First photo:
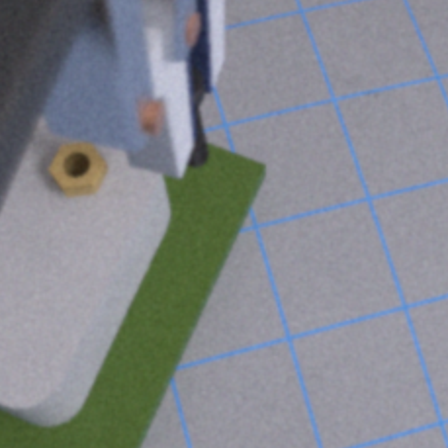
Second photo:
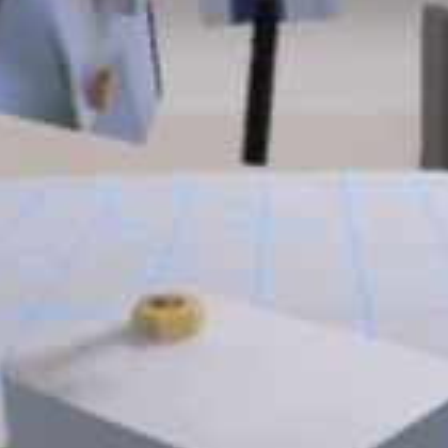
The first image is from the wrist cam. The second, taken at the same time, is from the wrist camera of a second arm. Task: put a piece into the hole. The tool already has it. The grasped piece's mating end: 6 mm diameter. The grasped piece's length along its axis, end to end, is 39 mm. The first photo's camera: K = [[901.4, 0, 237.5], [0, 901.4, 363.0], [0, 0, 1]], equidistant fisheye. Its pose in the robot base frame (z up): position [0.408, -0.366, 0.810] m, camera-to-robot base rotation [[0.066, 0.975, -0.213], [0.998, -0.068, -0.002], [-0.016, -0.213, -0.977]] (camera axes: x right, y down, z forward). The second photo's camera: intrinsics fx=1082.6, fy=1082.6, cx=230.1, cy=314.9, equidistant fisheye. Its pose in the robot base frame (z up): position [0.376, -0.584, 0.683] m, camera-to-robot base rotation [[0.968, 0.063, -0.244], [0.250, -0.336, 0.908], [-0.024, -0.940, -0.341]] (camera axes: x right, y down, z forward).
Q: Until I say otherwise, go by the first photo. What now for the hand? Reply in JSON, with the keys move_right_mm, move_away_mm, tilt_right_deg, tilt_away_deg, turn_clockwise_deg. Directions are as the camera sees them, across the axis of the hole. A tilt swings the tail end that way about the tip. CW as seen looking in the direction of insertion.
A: {"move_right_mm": -26.2, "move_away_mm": 16.7, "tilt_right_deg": 3, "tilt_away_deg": 6, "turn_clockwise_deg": 0}

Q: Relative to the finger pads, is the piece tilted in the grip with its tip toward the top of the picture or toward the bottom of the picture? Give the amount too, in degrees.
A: 11.1 deg up
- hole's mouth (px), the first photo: (76, 164)
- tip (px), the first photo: (195, 155)
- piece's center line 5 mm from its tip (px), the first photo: (193, 147)
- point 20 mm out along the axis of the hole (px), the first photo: (60, 127)
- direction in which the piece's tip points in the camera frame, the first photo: [0.04, 0.10, 0.99]
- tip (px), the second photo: (254, 163)
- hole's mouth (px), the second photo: (167, 303)
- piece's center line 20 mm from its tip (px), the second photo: (262, 67)
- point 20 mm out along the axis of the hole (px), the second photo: (162, 199)
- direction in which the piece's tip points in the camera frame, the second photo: [-0.08, 0.92, 0.39]
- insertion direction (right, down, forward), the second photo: [0.02, 0.94, 0.34]
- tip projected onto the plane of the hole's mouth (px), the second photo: (255, 260)
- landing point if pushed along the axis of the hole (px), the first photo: (200, 193)

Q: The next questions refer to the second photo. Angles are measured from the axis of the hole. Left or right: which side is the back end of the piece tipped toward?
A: Right

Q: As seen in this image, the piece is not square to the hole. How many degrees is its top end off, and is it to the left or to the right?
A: 5.6 degrees, to the right
